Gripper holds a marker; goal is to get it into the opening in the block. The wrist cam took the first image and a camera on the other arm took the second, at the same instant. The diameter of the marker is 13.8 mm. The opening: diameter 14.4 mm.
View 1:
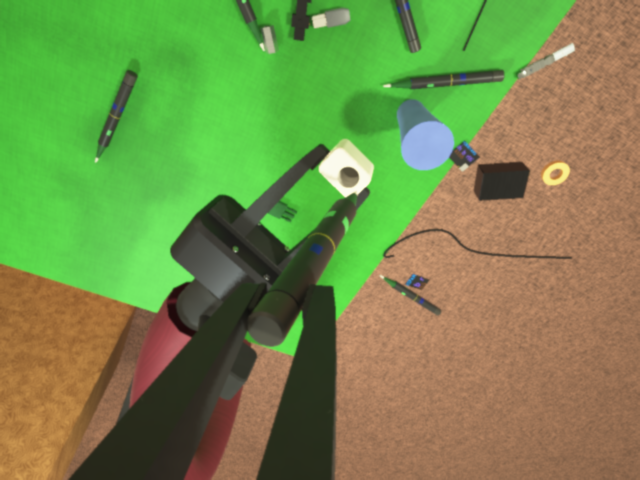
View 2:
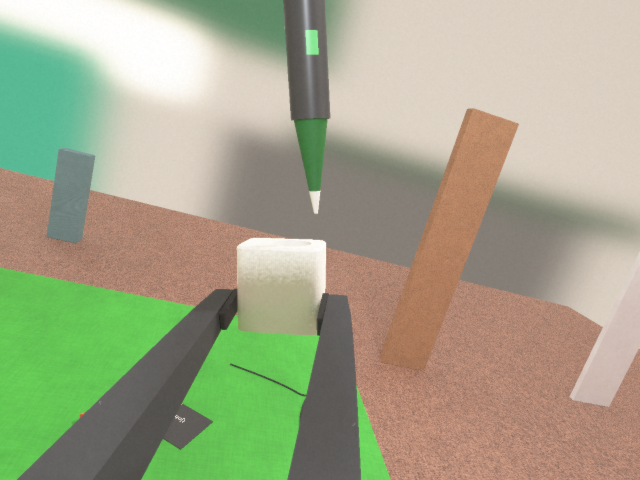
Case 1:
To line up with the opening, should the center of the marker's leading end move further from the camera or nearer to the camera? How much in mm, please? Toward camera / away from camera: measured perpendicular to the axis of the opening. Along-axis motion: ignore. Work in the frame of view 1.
3.2 mm nearer

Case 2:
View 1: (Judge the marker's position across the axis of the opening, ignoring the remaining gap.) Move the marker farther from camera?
No

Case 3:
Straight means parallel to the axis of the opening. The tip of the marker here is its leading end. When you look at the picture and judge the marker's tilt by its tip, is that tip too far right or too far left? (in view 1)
The tip is too far right.

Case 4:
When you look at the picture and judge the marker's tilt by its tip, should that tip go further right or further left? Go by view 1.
The tip should go further left.

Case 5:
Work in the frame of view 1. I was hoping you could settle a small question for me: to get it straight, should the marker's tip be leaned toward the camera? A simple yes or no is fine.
No
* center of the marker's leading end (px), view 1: [356, 191]
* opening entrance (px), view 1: [348, 177]
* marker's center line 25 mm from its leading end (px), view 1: [347, 205]
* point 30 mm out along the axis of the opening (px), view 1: [342, 191]
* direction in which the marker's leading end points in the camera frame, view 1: [0.28, -0.41, 0.87]
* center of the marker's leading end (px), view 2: [315, 213]
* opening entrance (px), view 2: [292, 243]
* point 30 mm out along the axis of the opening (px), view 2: [292, 161]
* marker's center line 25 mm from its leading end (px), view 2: [312, 143]
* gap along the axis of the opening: 11.4 mm
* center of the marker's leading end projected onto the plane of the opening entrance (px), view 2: [315, 243]
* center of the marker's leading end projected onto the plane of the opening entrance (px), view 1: [358, 186]

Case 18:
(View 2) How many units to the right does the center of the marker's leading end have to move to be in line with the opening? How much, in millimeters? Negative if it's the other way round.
-8.7
